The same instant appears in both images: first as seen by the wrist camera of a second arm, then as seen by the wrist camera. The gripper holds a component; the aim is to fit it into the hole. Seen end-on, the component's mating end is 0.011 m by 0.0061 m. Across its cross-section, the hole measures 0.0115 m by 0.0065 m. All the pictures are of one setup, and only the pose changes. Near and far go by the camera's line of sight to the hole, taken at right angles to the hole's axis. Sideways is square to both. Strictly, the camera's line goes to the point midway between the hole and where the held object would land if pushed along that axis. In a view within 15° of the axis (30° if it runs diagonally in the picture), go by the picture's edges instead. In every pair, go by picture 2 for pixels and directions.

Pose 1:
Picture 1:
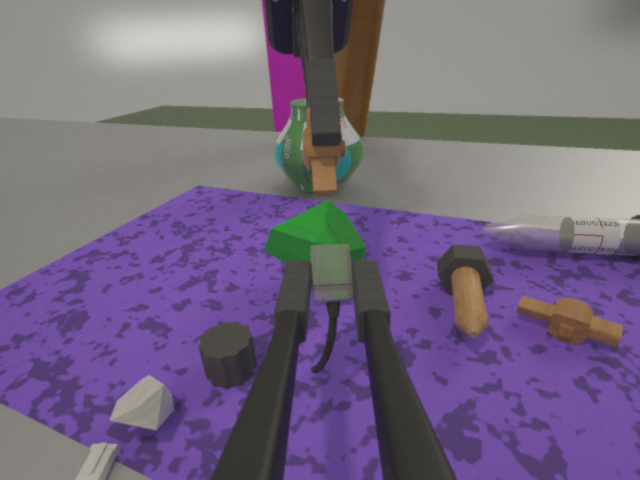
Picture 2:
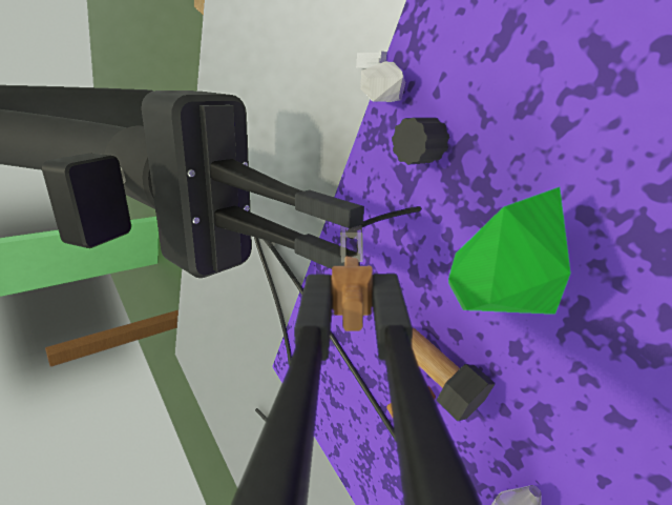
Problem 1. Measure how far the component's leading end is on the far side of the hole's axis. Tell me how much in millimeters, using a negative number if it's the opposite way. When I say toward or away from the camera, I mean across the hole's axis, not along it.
0
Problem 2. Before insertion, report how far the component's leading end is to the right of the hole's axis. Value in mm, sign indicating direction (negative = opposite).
0
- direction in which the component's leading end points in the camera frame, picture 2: [0.03, -0.34, 0.94]

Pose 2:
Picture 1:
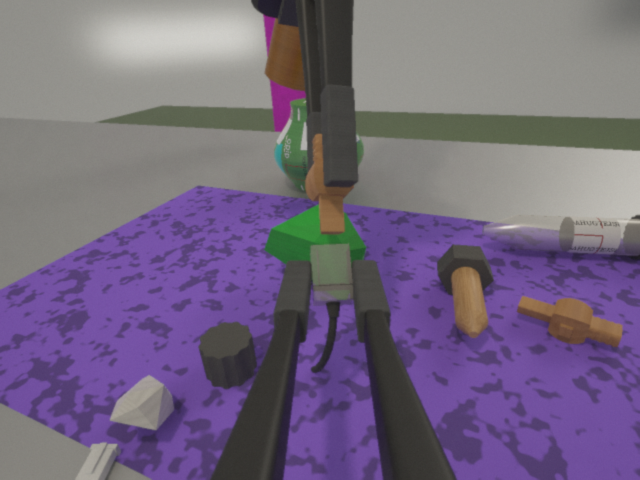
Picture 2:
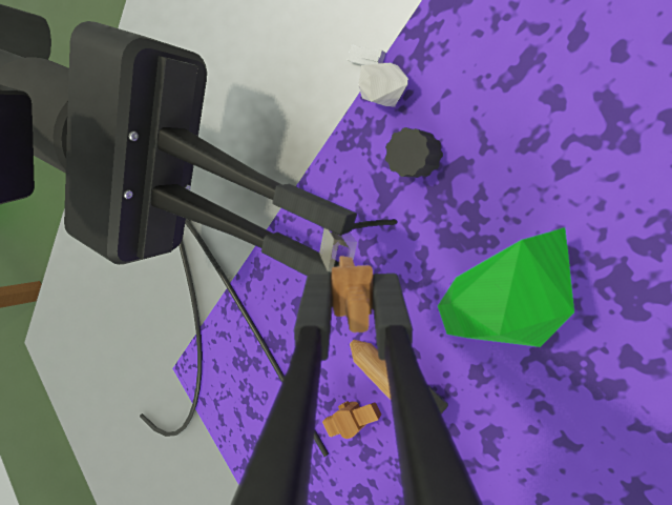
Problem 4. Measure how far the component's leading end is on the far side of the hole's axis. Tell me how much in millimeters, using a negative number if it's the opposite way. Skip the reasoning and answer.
2
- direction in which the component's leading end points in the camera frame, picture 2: [-0.07, -0.36, 0.93]
